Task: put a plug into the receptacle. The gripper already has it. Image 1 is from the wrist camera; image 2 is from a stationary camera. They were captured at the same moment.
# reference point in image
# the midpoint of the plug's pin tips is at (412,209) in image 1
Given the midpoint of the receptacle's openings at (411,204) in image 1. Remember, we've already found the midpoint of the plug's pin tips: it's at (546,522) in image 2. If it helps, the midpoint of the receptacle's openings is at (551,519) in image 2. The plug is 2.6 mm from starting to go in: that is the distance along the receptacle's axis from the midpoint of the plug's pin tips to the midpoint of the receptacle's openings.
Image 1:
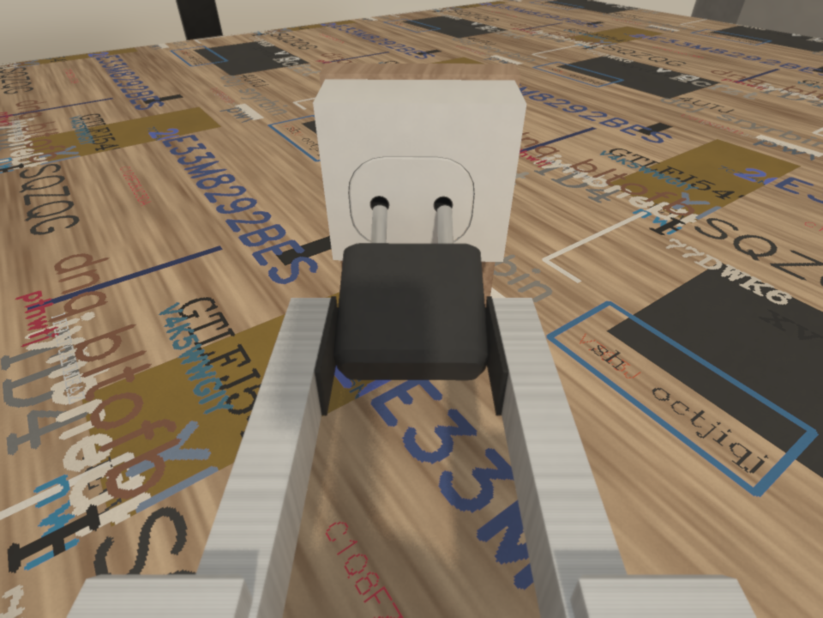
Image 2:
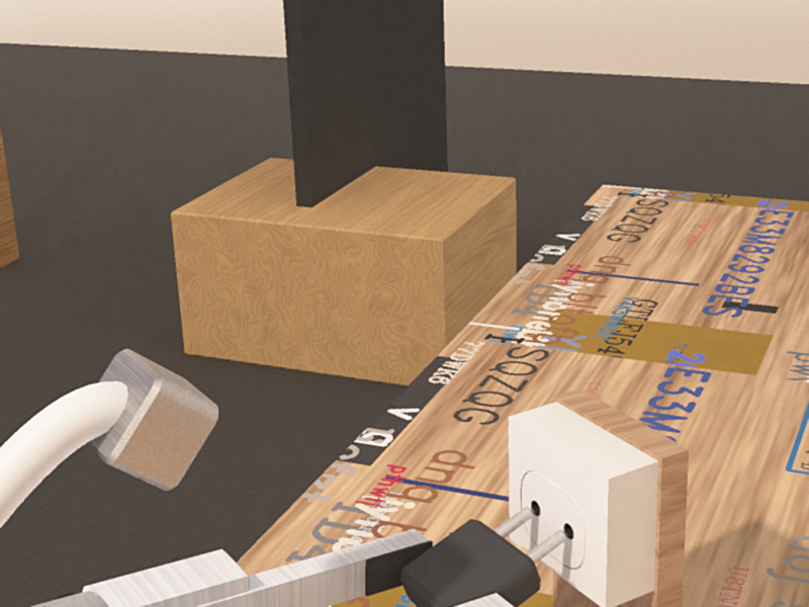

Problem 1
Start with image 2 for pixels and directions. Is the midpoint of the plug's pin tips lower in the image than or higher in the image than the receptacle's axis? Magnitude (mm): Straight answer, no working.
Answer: lower, 0.2 mm

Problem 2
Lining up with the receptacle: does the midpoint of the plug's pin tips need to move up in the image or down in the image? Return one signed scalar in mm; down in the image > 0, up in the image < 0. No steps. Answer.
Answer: -0.2

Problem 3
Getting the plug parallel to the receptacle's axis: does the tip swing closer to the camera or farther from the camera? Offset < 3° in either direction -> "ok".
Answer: farther

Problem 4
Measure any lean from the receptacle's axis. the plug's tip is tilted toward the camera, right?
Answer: yes

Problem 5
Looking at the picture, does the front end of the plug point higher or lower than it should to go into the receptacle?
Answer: higher
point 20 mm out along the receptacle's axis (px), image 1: (410,241)
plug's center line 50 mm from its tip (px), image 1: (411,365)
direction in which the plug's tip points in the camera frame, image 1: [0.01, -0.86, 0.50]
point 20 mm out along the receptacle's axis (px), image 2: (504,536)
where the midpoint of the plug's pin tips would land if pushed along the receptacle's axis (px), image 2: (552,520)
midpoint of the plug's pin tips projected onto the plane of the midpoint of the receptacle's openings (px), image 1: (412,205)

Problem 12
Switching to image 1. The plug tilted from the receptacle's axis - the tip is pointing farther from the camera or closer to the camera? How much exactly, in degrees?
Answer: closer, 19°

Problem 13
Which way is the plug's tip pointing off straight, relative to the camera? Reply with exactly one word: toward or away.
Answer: toward
